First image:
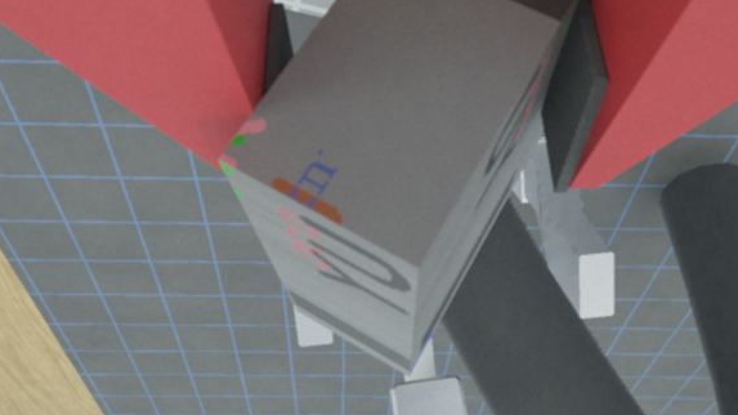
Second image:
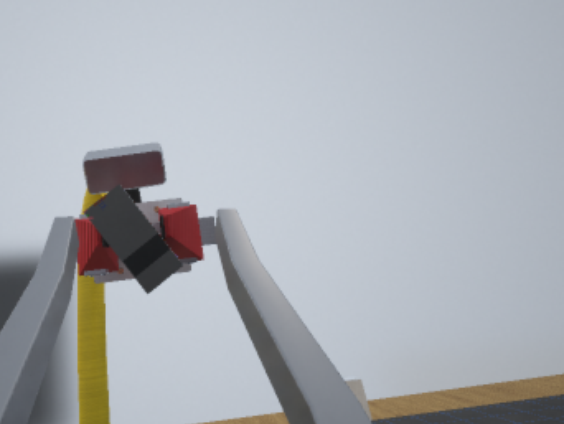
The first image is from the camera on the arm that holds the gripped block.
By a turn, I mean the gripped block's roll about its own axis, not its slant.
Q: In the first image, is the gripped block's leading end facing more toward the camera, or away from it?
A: Away
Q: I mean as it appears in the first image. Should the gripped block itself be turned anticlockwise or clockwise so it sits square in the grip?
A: Anticlockwise
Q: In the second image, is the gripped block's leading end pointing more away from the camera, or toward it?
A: Toward
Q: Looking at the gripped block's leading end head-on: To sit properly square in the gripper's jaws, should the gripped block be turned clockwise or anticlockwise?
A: Clockwise
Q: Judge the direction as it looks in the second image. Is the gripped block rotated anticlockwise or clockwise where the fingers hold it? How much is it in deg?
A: 31° anticlockwise
